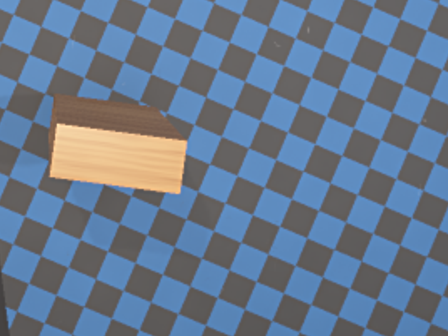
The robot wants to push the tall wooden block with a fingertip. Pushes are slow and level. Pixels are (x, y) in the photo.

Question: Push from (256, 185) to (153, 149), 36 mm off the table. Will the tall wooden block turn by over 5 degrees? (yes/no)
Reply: no
